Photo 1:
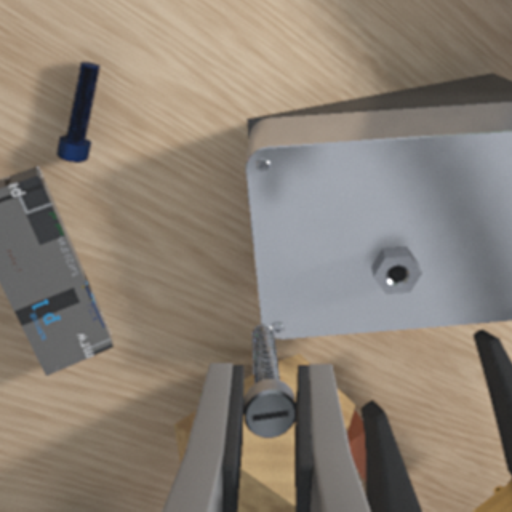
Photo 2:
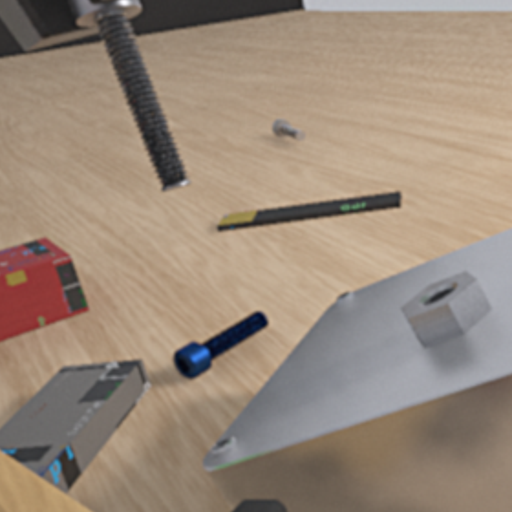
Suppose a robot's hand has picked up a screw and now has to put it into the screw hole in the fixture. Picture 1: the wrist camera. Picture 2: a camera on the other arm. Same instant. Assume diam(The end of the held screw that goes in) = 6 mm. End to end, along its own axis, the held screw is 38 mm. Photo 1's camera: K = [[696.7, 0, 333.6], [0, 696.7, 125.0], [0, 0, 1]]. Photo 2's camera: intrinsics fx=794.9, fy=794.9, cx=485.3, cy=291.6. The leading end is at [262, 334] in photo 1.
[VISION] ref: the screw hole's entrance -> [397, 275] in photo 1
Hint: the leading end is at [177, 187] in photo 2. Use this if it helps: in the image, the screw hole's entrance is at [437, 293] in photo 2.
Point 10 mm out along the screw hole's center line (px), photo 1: [402, 293]
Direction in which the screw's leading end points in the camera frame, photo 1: [-0.14, -0.17, 0.97]
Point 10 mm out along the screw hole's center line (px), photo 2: [411, 244]
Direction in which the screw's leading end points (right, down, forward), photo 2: [0.31, 0.94, 0.17]
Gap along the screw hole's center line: 35.4 mm
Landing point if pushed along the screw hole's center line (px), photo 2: [273, 341]
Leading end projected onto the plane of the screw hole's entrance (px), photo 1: [266, 262]
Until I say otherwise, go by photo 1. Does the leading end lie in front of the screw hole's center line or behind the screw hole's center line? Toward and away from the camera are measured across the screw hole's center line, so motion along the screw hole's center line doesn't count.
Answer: In front
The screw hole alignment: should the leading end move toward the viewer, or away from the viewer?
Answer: Away
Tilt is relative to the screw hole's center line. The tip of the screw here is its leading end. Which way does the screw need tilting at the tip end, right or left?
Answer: Right
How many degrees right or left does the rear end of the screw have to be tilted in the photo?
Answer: 6° left.
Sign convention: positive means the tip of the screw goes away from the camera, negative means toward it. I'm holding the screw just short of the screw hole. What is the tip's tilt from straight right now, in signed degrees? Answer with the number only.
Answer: 10
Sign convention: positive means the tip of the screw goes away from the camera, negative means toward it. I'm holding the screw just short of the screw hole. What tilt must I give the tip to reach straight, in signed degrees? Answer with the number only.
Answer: -10
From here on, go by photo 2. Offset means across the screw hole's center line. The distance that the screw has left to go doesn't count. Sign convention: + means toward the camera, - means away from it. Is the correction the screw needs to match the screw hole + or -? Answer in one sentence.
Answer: The correction is +.
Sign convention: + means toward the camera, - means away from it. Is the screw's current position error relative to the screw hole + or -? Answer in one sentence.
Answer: The error is -.
